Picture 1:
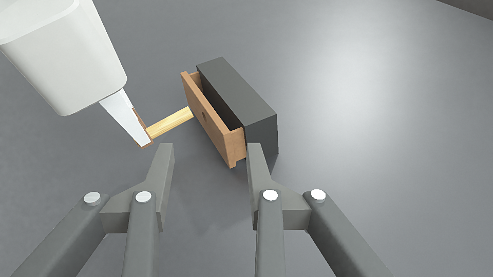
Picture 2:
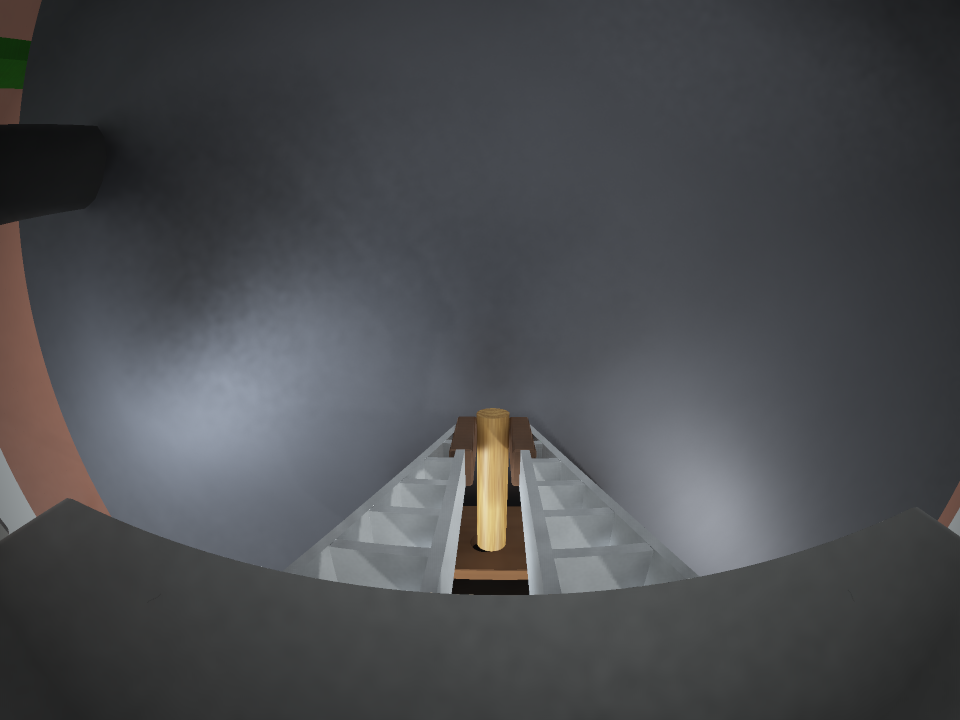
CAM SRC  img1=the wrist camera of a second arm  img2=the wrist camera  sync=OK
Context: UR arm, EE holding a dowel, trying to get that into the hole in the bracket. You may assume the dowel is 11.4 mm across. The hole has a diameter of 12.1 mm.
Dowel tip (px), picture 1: (190, 111)
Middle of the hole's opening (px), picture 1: (204, 117)
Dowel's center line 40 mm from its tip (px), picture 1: (151, 132)
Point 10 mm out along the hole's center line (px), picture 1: (194, 121)
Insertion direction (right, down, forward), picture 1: [0.89, -0.36, 0.26]
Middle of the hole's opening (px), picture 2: (484, 541)
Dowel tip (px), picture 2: (491, 542)
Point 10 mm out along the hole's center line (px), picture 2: (484, 526)
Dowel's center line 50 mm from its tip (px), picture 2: (492, 429)
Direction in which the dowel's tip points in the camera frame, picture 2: [0.00, 0.98, 0.19]
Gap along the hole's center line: 10.7 mm
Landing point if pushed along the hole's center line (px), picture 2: (491, 558)
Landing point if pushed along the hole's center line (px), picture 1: (201, 107)
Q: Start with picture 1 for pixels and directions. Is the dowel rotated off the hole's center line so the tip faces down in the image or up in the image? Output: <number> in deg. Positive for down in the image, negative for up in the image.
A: -8.2
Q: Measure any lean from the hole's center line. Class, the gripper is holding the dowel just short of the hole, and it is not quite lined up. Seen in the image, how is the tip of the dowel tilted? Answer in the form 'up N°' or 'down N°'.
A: up 8.2°
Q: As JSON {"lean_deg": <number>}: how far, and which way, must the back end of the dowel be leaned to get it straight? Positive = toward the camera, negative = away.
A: {"lean_deg": 6.4}
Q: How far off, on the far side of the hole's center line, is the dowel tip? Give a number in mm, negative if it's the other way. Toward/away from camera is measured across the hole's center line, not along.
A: -3.6
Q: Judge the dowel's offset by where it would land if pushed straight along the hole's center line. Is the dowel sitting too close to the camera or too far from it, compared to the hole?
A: Too close
